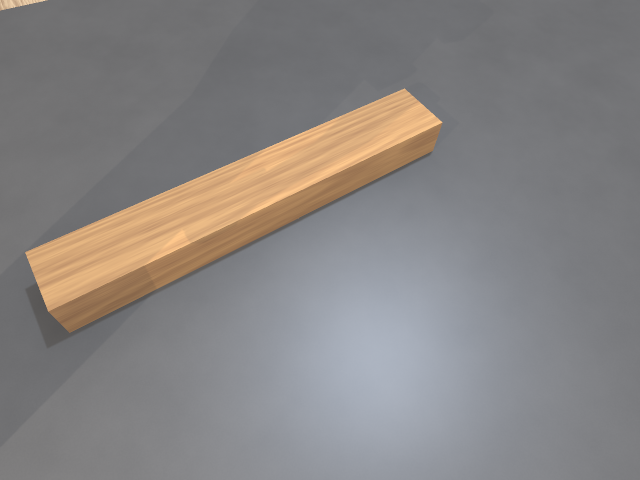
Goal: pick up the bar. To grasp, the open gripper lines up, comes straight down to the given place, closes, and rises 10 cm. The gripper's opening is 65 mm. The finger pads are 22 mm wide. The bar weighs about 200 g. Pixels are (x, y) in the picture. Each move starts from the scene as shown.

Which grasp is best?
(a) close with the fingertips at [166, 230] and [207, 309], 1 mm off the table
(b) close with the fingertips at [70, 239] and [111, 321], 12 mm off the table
(b)
